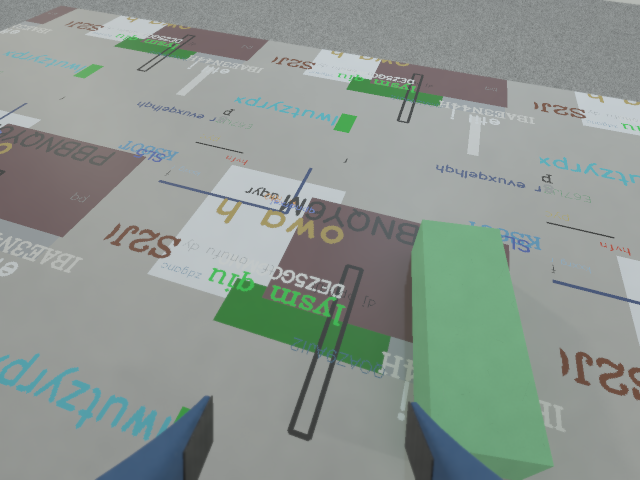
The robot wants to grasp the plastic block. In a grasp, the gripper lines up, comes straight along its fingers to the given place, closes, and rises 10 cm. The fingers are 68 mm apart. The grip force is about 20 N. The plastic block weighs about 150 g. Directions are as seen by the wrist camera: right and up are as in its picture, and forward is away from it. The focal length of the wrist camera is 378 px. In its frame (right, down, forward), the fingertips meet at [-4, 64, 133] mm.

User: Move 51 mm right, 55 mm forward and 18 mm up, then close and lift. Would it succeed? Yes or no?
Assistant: No

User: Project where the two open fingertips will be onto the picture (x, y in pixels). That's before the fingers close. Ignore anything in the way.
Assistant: [347, 330] and [483, 334]

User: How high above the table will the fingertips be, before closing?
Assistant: 18 mm

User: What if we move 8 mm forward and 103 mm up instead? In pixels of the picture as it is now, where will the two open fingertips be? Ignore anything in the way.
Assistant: [219, 132] and [401, 139]

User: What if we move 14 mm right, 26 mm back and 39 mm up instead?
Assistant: [235, 325] and [475, 333]
